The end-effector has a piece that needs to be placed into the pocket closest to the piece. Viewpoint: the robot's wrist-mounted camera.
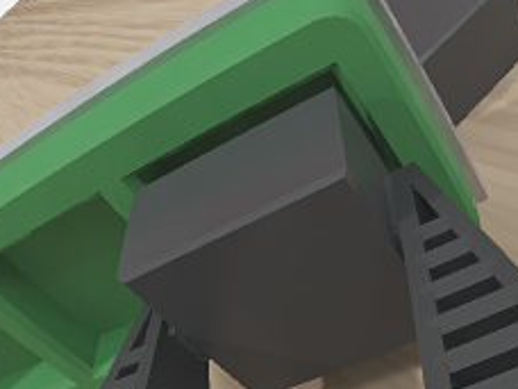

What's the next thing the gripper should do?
It's lined up and straight, so guide it straight in.
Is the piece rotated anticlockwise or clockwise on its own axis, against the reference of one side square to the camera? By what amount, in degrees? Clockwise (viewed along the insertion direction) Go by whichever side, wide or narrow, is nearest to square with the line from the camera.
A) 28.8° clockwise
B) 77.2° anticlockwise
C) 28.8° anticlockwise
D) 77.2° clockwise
C
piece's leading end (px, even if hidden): (289, 214)
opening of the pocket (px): (289, 208)
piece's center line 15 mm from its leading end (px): (292, 267)
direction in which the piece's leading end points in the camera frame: [-0.06, -0.66, 0.75]
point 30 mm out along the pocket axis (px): (291, 320)
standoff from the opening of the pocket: 2.0 mm
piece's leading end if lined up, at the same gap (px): (289, 214)
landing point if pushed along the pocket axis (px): (289, 208)
